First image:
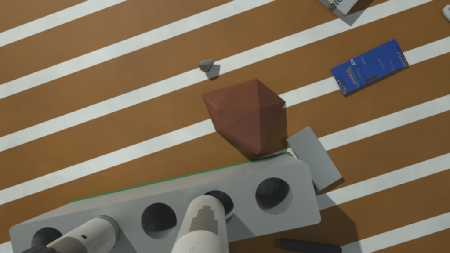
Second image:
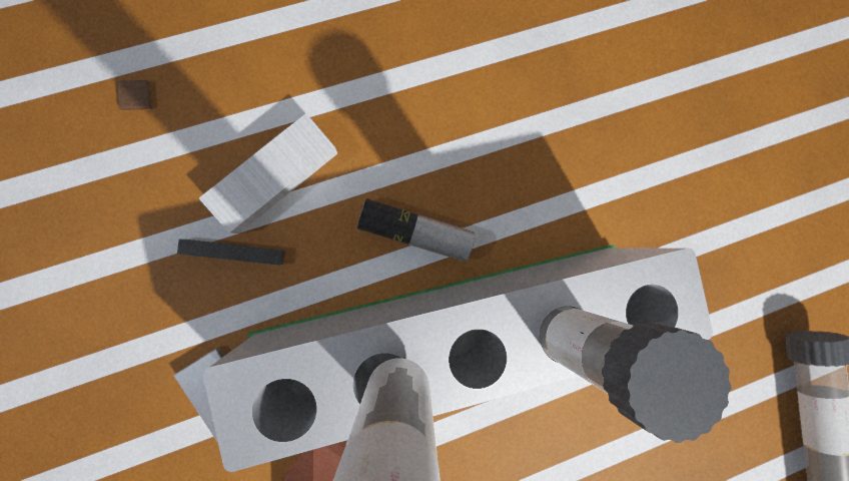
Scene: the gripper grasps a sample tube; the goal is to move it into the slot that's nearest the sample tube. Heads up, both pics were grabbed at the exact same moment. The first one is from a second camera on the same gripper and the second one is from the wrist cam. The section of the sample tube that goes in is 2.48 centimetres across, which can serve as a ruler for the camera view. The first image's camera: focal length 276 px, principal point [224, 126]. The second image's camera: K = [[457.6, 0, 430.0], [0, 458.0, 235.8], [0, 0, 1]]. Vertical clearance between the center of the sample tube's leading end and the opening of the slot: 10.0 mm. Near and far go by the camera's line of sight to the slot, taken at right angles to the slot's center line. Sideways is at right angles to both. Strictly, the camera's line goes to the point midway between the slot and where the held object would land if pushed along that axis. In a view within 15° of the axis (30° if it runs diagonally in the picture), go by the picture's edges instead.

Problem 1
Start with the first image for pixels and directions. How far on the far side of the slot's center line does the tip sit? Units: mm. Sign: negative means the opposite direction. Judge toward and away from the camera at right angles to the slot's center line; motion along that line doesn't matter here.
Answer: 2.7
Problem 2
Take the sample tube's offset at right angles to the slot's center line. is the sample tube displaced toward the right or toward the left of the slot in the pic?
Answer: toward the left
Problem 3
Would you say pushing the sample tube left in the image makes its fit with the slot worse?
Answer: Yes
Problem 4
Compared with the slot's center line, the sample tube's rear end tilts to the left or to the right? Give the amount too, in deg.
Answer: right, 5°
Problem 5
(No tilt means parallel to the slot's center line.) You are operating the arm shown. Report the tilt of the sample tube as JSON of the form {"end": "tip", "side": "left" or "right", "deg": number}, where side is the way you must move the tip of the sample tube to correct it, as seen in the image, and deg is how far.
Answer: {"end": "tip", "side": "right", "deg": 5}
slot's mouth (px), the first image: [215, 208]
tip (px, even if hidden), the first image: [205, 213]
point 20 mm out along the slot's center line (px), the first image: [213, 217]
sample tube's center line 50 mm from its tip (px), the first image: [202, 243]
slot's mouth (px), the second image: [383, 383]
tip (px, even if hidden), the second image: [398, 389]
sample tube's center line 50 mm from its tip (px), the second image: [392, 442]
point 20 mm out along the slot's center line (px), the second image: [385, 399]
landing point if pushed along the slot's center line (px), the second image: [397, 381]
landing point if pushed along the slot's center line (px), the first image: [207, 209]
